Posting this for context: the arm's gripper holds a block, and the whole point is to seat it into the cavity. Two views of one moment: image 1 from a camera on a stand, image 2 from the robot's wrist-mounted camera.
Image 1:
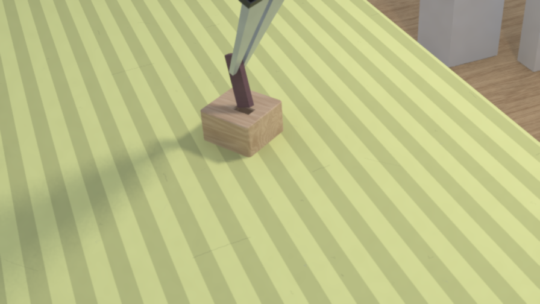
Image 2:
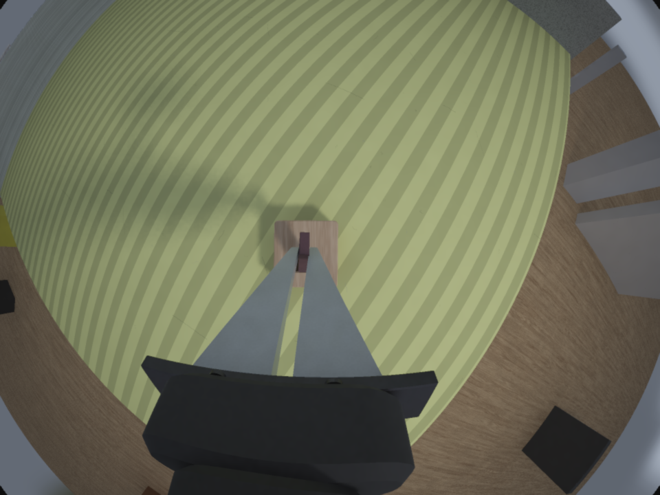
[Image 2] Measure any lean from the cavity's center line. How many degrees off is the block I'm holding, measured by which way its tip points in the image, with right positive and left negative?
-7°

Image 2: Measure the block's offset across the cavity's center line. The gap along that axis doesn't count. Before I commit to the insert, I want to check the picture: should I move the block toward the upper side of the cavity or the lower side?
Move it toward the upper side in the picture.

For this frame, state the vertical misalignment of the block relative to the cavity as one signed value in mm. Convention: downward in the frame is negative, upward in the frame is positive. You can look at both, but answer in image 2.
-1.4 mm

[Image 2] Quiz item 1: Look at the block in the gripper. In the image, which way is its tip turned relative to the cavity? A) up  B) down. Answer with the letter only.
B

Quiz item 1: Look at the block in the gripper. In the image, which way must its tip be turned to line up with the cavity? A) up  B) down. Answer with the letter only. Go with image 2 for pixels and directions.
A

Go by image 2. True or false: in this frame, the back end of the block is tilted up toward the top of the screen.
True

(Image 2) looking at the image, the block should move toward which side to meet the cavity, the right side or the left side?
the left side

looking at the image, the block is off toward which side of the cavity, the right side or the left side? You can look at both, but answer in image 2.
the right side

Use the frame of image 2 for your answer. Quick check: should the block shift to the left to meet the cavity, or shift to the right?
It should shift to the left.
